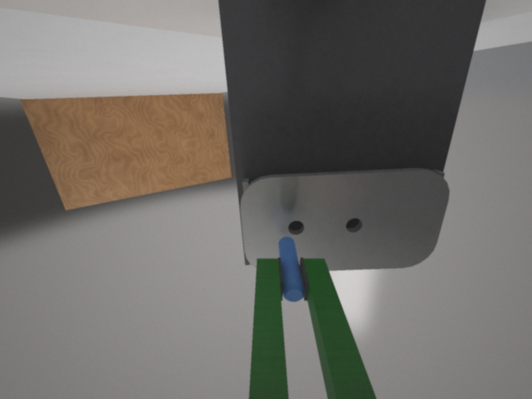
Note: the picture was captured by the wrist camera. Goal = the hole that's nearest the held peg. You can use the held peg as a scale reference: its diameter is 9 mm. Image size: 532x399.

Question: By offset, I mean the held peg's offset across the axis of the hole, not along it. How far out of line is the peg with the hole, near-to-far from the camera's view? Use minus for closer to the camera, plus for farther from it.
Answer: +4.5 mm

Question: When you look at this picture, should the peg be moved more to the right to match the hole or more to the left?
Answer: right
